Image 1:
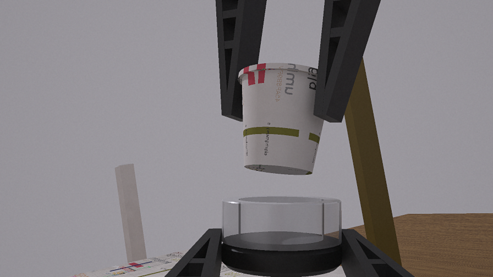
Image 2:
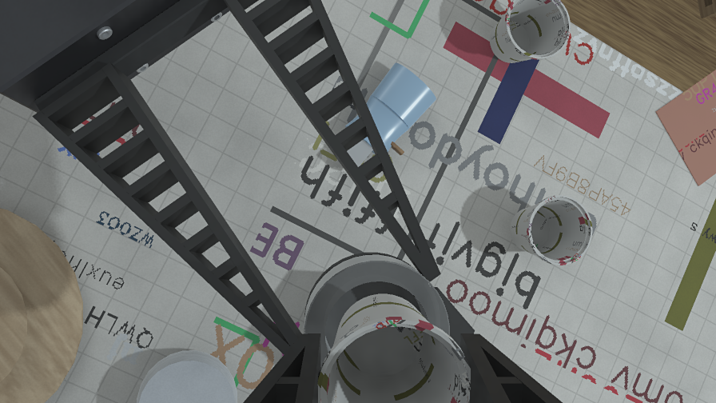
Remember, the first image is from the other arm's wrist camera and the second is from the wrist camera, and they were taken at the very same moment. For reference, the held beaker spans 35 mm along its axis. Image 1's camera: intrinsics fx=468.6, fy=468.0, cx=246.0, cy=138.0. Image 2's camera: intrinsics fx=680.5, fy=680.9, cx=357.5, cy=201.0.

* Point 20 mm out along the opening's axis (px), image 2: (385, 350)
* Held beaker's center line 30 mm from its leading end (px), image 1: (285, 92)
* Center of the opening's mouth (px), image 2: (377, 333)
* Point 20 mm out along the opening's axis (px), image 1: (280, 146)
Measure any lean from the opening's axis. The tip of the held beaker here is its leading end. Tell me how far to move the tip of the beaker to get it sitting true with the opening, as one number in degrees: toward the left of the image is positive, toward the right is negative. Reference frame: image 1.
-5.4°
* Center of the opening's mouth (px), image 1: (280, 199)
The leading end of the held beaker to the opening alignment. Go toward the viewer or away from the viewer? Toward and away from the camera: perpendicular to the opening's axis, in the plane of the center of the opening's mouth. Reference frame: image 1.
Away
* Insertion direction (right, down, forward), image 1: [0.00, 1.00, -0.06]
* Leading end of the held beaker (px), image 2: (381, 336)
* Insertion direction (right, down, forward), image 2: [-0.07, -0.04, 1.00]
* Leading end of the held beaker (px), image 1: (278, 170)
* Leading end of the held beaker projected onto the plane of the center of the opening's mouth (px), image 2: (377, 327)
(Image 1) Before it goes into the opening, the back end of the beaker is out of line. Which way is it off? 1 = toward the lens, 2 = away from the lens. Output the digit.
2
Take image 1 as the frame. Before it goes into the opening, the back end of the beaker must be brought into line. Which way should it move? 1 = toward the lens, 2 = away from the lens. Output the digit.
1
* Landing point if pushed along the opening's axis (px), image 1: (278, 199)
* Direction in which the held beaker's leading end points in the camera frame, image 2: [-0.06, -0.20, 0.98]
